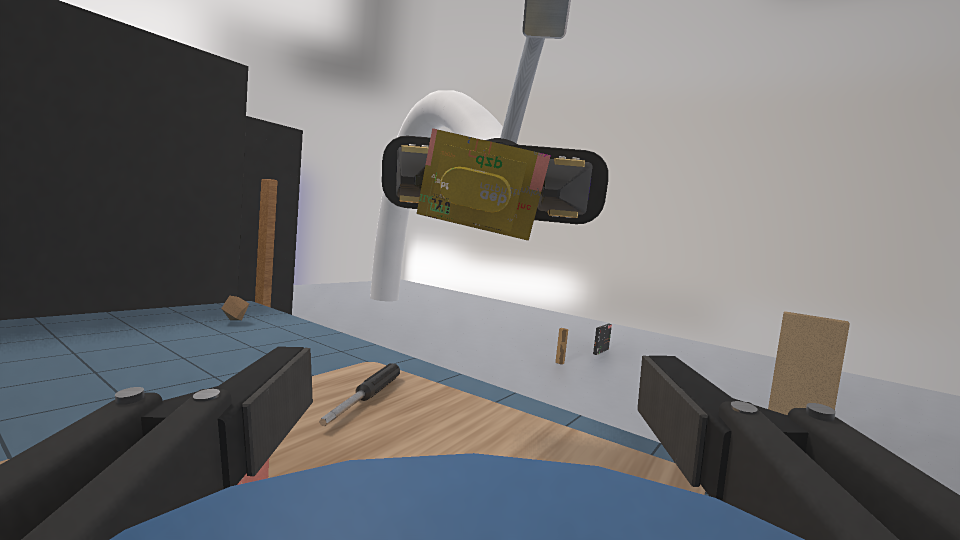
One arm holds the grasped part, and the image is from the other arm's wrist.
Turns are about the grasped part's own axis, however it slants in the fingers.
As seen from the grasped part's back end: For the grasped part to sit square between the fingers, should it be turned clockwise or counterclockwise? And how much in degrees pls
8° clockwise
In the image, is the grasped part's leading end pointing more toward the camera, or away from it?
toward
